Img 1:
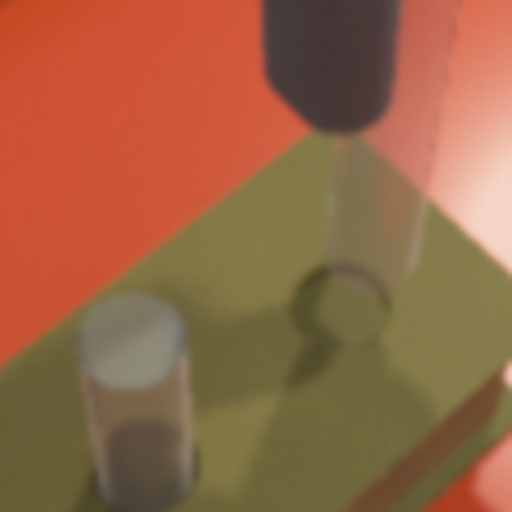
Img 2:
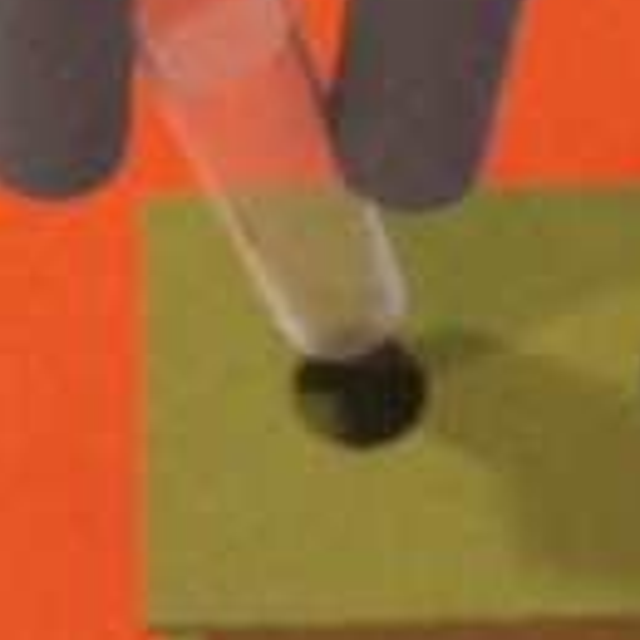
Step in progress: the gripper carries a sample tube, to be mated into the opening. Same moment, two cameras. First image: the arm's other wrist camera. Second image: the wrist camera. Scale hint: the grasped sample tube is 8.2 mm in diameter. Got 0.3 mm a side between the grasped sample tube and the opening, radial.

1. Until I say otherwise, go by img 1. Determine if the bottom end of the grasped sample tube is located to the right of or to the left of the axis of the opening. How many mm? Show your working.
Tip at (368, 261), opening at (339, 305)
Gap along the axis ≈ 9.2 mm
Pushed straight in, it lands at (363, 309)
Its miss has a component of 23.9 px to the right
Scale that way ≈ 10.82 px/mm
Offset = 23.9 / 10.82 = 2.2 mm
Answer: right, 2.2 mm
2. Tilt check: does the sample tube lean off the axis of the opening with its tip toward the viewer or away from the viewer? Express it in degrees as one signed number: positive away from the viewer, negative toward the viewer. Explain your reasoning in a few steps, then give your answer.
If it were straight, the sample tube would be seen about 29° from end-on
It's seen about 40° from end-on
Its tail end leans 40 - 29 = 11° away from the viewer, so its tip points toward the viewer
Answer: -11
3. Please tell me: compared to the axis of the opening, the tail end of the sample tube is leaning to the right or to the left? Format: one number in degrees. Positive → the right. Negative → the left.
+2
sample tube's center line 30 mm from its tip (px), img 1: (406, 14)
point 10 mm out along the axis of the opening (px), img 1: (344, 252)
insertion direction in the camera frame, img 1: [-0.09, 0.57, 0.82]
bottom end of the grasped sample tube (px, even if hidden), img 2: (341, 301)
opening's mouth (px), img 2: (361, 384)
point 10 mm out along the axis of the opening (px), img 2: (363, 321)
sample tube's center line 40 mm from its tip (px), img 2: (220, 42)
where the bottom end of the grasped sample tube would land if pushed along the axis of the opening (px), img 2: (340, 360)
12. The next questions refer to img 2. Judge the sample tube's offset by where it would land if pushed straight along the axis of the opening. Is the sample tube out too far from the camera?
Yes
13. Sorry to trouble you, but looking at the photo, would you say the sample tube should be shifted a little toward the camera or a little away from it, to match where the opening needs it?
toward
